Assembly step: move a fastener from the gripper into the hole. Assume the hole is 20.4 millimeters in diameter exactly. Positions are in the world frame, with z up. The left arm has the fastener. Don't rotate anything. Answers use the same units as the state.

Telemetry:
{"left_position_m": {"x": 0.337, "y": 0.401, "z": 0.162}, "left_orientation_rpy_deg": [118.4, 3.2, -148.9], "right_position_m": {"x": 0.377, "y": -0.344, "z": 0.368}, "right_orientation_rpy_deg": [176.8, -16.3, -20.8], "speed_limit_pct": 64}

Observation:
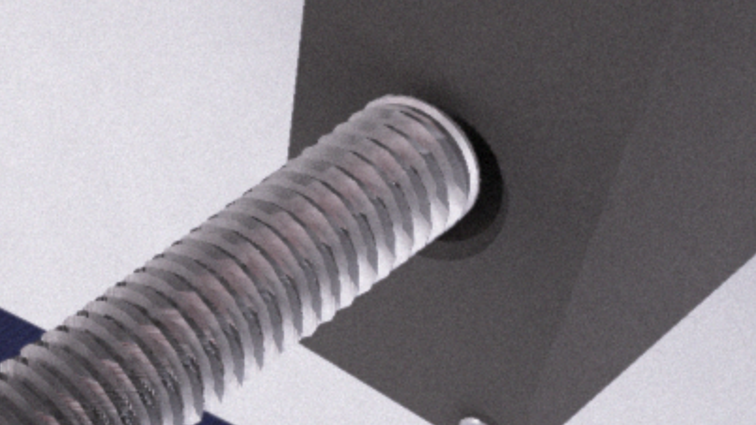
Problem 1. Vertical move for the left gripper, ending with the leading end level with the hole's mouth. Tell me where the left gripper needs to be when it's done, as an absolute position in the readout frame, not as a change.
{"x": 0.337, "y": 0.401, "z": 0.159}
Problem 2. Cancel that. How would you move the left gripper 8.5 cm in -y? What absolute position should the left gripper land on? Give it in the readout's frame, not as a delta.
{"x": 0.337, "y": 0.316, "z": 0.162}
